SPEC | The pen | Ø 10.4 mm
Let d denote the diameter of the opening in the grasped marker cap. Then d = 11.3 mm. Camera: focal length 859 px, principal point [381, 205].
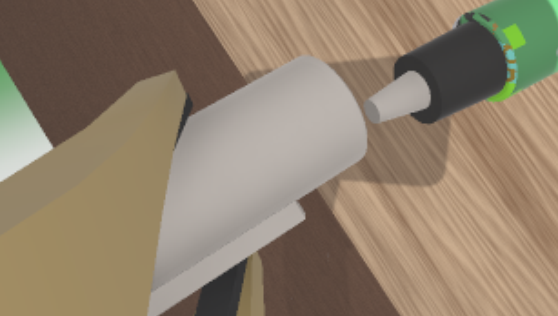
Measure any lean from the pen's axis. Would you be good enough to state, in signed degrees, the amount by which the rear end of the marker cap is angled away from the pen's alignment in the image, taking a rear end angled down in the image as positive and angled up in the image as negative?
+5°
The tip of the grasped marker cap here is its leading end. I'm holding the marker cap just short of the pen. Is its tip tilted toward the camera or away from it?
Toward the camera.
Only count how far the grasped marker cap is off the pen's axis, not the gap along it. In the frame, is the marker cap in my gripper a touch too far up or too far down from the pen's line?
up
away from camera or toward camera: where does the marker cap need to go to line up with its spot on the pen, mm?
toward camera, 4 mm
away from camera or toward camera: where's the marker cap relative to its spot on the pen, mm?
away from camera, 4 mm
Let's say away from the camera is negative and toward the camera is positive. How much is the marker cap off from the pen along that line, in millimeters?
-4 mm
